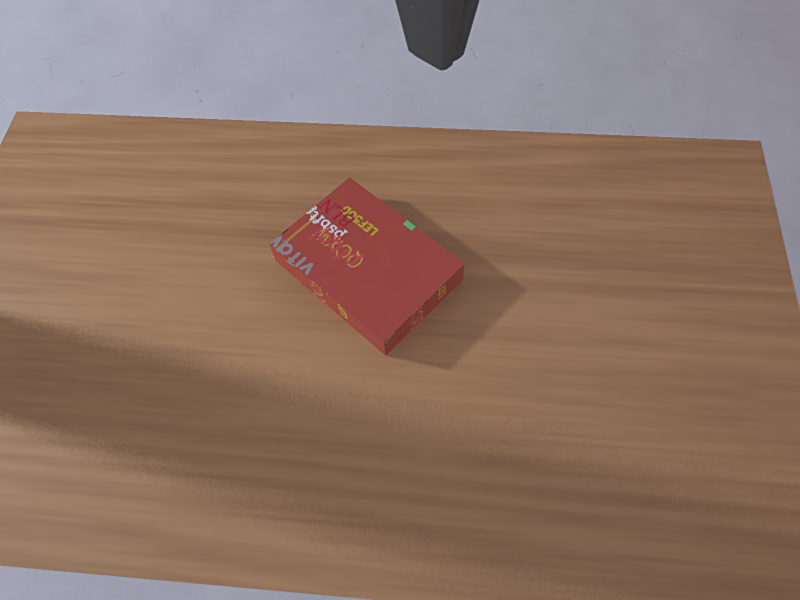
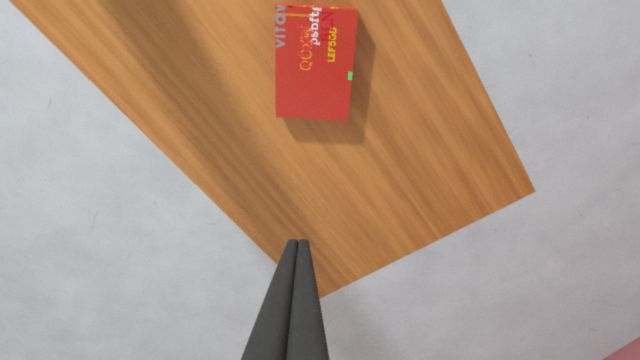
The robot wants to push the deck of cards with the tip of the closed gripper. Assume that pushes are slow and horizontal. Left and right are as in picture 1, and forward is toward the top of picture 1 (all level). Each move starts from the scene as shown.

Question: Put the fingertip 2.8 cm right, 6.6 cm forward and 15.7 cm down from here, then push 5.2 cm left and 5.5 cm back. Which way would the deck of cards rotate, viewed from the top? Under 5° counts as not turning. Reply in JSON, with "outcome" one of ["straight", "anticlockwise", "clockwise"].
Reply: {"outcome": "clockwise"}

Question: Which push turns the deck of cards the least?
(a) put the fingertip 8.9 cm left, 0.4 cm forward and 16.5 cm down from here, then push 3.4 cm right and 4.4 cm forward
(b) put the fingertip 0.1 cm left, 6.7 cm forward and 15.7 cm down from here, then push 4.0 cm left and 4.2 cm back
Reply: (b)

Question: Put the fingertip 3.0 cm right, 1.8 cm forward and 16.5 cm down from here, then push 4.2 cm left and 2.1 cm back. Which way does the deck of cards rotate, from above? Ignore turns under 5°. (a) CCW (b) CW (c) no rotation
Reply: b

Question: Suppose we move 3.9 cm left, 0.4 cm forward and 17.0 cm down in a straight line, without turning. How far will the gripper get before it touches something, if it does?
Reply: About 15.7 cm

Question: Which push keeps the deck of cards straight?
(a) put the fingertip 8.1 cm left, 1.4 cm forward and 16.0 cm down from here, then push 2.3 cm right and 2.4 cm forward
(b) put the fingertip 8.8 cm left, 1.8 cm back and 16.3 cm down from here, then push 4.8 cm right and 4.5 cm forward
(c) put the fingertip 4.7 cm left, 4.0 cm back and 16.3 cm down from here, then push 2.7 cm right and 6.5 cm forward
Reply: (b)

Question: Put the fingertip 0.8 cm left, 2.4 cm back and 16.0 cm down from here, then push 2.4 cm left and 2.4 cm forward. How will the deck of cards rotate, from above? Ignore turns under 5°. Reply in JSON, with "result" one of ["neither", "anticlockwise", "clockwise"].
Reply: {"result": "clockwise"}

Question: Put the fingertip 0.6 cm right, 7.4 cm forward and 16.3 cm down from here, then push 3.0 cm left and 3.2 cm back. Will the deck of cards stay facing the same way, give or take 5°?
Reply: Yes

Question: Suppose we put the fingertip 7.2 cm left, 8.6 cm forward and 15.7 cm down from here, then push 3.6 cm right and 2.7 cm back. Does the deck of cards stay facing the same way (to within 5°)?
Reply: No
